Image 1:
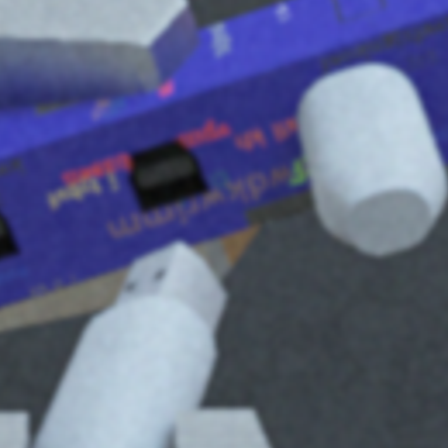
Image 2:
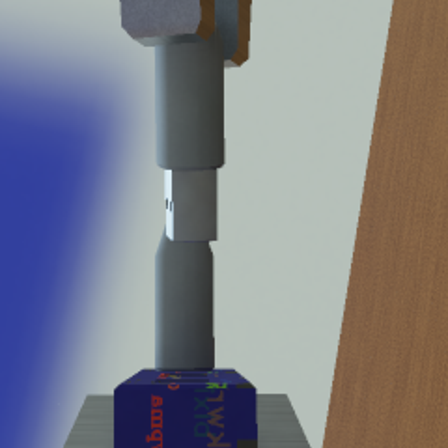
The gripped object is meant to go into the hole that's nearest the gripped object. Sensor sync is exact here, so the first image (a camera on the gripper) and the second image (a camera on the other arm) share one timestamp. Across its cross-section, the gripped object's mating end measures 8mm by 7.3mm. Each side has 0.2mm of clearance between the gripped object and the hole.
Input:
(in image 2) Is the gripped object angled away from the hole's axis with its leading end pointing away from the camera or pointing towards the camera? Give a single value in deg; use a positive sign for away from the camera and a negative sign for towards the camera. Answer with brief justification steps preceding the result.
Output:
If it were straight, the gripped object would be seen about 95° from end-on
It's seen about 80° from end-on
Its back end leans 95 - 80 = 15° towards the camera, so its leading end points away from the camera
Answer: 15
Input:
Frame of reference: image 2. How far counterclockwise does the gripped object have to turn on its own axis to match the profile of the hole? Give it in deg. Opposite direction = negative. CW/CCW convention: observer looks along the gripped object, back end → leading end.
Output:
-12
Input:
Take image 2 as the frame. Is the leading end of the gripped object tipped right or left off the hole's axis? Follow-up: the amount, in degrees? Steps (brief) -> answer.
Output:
Leading end at (190, 238)
30 mm back along its center line: (188, 57)
If it were straight, that would be at (190, 62)
The difference has a component of 1.7 px left
At about 5.92 px/mm, that's 1.7 / 5.92 = 0.3 mm
Its back end leans asin(0.3 / 30) = 1° that way, so its leading end points right
Answer: 1 degree right
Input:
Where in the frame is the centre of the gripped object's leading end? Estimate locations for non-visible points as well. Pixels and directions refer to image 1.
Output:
(176, 279)
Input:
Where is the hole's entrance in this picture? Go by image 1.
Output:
(165, 174)
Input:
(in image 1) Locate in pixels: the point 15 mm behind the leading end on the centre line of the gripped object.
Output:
(142, 363)
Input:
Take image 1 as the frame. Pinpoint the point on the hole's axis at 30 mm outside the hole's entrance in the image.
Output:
(174, 307)
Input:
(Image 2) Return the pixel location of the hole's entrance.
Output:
(183, 375)
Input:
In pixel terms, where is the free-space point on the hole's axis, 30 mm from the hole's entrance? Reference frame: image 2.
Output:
(183, 190)
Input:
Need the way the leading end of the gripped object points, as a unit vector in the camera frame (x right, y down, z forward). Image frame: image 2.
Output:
[0.01, 1.00, 0.04]
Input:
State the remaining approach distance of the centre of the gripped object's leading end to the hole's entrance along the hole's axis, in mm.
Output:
22.0 mm
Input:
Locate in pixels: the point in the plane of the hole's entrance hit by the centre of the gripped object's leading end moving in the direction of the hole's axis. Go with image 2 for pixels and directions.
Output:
(191, 375)
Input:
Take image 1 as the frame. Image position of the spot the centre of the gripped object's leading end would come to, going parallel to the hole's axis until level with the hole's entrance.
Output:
(168, 184)
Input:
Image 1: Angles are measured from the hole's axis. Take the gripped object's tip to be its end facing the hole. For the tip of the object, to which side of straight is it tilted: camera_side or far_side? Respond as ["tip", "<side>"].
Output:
["tip", "camera_side"]
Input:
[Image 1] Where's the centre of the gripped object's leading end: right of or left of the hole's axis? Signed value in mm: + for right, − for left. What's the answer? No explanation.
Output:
0.3
